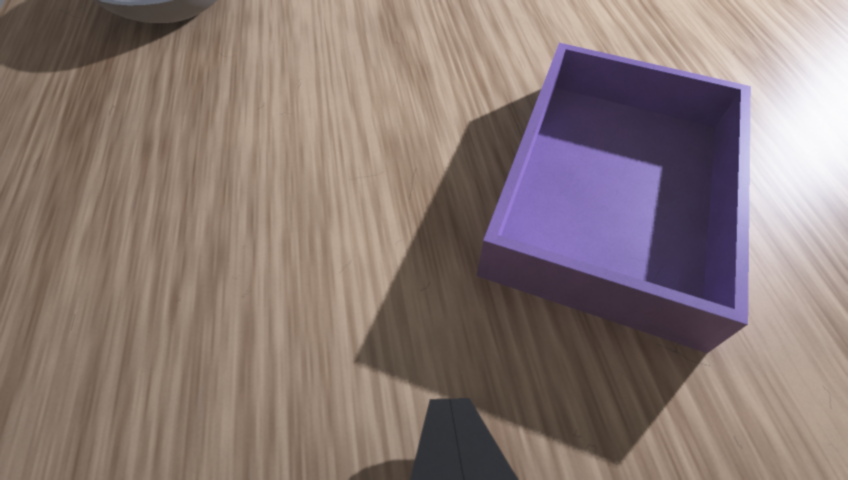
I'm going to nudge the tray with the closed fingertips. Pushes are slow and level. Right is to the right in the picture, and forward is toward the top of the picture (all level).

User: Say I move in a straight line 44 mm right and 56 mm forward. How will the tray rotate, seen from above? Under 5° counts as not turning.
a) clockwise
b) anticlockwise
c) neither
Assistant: c

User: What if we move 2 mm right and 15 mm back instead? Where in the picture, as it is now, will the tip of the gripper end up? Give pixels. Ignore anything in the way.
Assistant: [457, 461]

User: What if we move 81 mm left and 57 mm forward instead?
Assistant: [230, 252]

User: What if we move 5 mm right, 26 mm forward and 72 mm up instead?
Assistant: [487, 196]

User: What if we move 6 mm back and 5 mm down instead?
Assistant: [449, 431]
